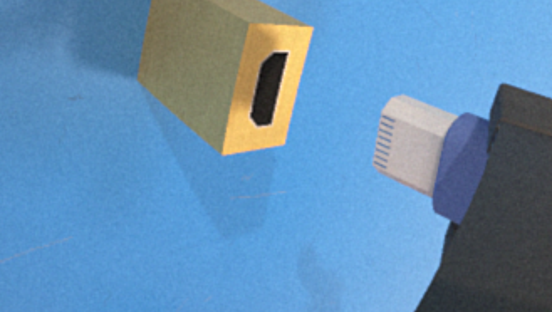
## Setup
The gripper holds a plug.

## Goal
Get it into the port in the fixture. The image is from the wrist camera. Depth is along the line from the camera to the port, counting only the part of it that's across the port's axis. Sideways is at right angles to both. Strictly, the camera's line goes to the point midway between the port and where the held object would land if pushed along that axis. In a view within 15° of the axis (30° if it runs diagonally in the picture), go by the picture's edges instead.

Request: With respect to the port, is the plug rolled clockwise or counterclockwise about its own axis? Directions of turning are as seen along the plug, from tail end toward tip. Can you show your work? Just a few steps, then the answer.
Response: Across its tip, its midline runs from (379, 171) to (392, 96)
Matched to the port, that would run from (377, 172) to (394, 96)
So it's rolled about 5° counterclockwise
So: counterclockwise

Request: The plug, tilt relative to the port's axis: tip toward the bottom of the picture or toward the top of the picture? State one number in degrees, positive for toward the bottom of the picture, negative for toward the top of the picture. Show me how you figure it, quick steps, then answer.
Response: Tip at (386, 135)
20 mm back along its center line: (463, 168)
If it were straight, that would be at (462, 174)
The difference has a component of 5.3 px toward the top of the picture
At about 4.82 px/mm, that's 5.3 / 4.82 = 1.1 mm
Its tail end leans asin(1.1 / 20) = 3° that way, so its tip points toward the bottom of the picture
So: 3

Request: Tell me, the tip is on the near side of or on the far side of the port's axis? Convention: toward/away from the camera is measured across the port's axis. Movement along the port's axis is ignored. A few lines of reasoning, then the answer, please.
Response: Tip at (386, 135), port at (267, 89)
Gap along the axis ≈ 28.4 mm
Pushed straight in, it lands at (298, 86)
Its miss has a component of 25.3 px to the far side
Scale that way ≈ 2.68 px/mm
Offset = 25.3 / 2.68 = 9.4 mm
So: far side

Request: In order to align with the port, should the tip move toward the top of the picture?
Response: no

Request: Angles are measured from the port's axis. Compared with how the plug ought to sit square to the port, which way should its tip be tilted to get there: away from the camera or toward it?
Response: Toward it

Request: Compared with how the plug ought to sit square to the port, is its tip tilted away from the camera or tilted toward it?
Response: Away from the camera
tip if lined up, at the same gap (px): (356, 143)
